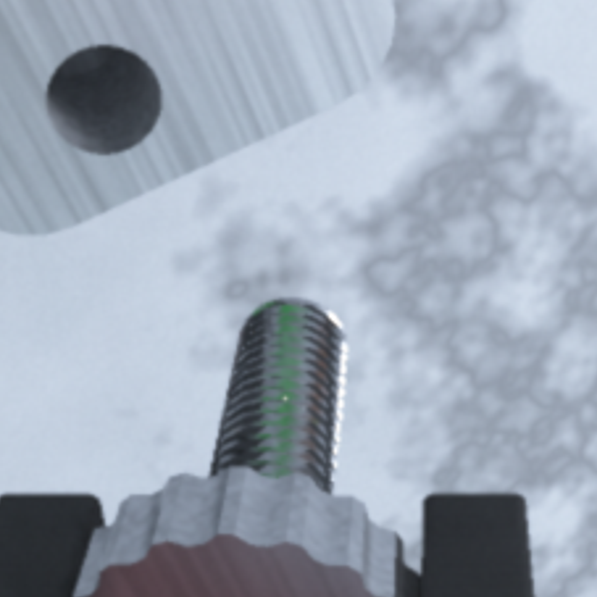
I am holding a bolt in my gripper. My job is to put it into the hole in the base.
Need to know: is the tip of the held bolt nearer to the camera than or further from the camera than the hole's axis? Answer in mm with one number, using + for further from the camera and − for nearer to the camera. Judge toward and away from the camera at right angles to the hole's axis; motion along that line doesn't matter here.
21

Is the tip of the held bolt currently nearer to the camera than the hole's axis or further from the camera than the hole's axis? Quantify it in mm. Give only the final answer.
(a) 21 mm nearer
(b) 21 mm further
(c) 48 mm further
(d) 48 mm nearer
b

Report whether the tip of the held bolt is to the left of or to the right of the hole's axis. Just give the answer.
right

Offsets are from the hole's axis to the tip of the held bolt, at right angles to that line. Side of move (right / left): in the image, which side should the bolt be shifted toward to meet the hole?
Left

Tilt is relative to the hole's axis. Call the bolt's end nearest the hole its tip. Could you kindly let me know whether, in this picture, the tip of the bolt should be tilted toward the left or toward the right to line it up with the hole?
The tip should be tilted toward the left.
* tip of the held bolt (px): [293, 340]
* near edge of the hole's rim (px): [77, 50]
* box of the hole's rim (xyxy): [45, 44, 162, 154]
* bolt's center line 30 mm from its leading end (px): [264, 524]
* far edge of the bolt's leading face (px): [312, 381]
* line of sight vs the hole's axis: 22°
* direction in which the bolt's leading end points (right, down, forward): [0.00, -0.59, 0.81]
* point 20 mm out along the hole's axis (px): [137, 169]
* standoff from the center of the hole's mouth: 30 mm
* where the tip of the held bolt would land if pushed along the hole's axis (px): [227, 221]
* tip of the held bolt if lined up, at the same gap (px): [156, 210]
